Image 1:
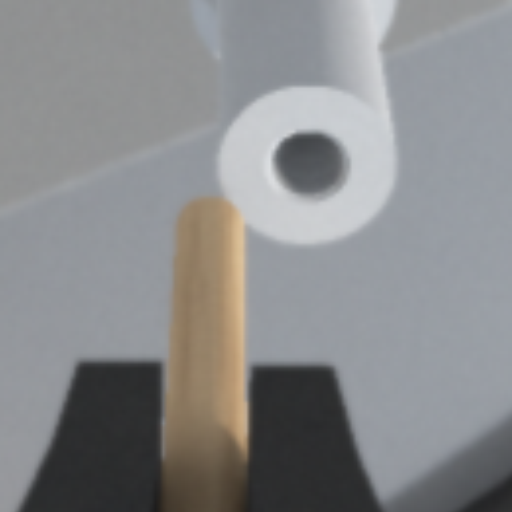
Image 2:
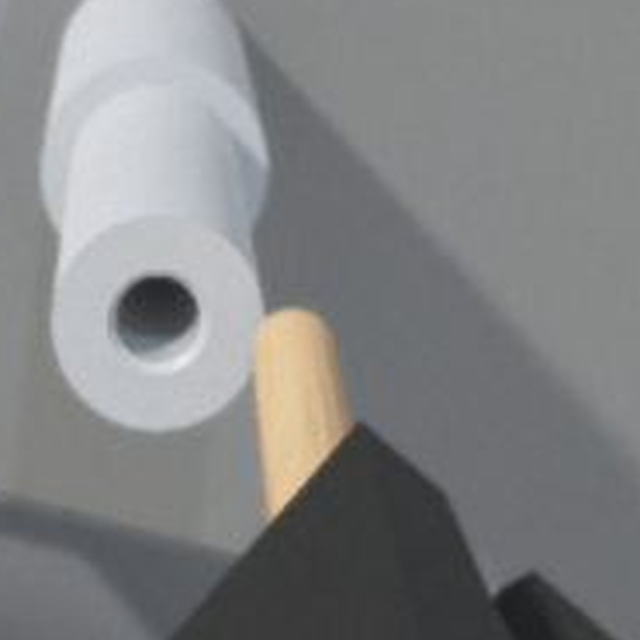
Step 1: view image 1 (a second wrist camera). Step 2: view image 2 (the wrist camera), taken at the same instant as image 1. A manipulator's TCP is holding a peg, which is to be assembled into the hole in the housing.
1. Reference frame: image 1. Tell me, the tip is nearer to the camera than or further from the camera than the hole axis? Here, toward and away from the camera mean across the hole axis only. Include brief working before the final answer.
Image 1: tip at (210, 226), hole at (307, 166)
Image 2: tip at (293, 350), hole at (158, 322)
Let g be the gap along the axis, d the offset away from image 1's camera, and s the offset to the right in image 1
s ≈ -6.3 mm
In image 1 it looks 3.3 mm out along the axis: 0.46 g + 0.88 d + 0.04 s = 3.3
In image 2 it looks 1.6 mm out along the axis: 0.34 g - 0.74 d - 0.58 s = 1.6
Solving: g = 1.3 mm, d = 3.4 mm
So: further
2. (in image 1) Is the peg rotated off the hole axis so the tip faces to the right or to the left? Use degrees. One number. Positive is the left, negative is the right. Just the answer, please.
-1
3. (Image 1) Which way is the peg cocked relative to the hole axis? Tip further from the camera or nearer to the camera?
further
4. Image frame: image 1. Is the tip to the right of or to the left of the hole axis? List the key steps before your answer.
Tip at (210, 226), hole at (307, 166)
Gap along the axis ≈ 1.2 mm
Pushed straight in, it lands at (210, 217)
Its miss has a component of 99.5 px to the left
Scale that way ≈ 15.9 px/mm
Offset = 99.5 / 15.9 = 6.3 mm
So: left
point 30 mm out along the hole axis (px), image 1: (331, 441)
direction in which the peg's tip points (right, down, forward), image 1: [-0.02, -0.43, 0.90]
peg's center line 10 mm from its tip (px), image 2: (306, 441)
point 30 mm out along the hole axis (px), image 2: (165, 624)
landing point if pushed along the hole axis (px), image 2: (291, 341)
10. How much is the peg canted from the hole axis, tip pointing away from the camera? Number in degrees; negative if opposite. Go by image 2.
-2
